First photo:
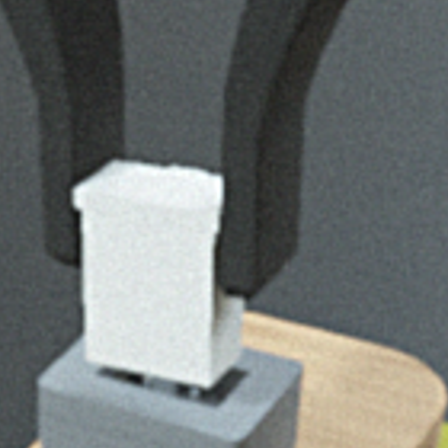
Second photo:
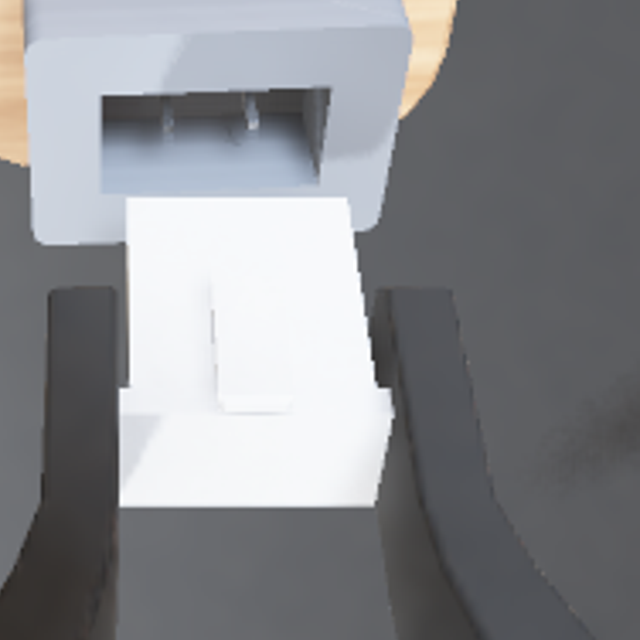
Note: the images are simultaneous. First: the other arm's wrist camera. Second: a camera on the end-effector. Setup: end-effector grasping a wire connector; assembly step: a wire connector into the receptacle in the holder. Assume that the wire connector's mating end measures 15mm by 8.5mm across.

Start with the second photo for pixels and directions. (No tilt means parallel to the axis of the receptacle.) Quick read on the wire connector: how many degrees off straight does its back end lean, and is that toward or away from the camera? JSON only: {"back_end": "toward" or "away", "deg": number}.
{"back_end": "toward", "deg": 3.7}
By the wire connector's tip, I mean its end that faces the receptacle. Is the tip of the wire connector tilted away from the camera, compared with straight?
Yes
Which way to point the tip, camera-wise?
Toward the camera.
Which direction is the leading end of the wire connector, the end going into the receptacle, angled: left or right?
right
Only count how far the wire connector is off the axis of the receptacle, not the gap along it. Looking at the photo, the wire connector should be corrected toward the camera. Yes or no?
Yes
